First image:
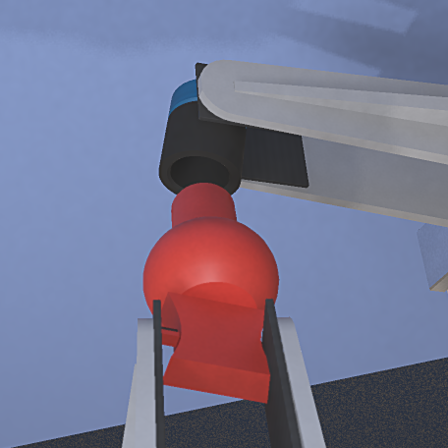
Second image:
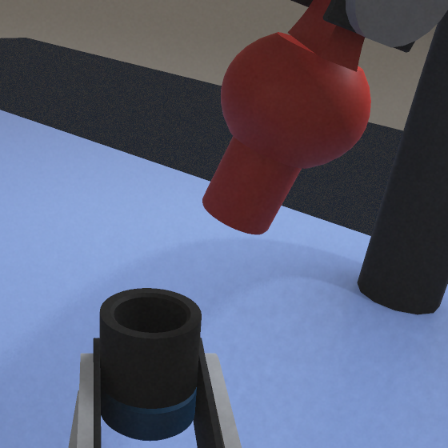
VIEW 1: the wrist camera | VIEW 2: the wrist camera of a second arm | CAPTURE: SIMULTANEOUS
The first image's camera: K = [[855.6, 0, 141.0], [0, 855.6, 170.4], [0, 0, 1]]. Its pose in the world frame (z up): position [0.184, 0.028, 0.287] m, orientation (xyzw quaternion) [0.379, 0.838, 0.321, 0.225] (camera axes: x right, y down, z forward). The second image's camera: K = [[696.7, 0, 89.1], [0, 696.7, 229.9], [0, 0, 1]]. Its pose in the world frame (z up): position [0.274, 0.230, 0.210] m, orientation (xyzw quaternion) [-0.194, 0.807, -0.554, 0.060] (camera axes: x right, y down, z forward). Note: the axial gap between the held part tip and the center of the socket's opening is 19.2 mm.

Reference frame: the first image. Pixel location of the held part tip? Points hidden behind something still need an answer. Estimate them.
[202, 207]
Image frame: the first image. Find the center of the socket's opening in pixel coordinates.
[199, 176]
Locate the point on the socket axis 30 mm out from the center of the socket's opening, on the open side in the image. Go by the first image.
[183, 287]
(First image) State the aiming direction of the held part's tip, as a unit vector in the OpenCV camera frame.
[0.00, -0.55, 0.83]
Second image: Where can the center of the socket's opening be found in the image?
[150, 311]
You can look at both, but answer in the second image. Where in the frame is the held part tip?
[233, 216]
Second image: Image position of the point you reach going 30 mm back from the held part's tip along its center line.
[312, 64]
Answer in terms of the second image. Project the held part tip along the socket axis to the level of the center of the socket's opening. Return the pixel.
[226, 307]
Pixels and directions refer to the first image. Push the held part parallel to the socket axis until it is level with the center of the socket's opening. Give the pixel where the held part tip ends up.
[212, 137]
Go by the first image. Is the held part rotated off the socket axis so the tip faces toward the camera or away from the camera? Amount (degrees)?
Away, 20°
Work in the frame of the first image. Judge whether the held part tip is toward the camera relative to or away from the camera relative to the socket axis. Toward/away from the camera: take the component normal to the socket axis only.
Toward
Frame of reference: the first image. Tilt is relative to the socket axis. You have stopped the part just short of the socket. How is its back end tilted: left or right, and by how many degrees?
Right, 8°
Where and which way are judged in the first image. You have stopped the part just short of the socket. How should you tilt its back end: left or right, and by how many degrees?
Left, 8°
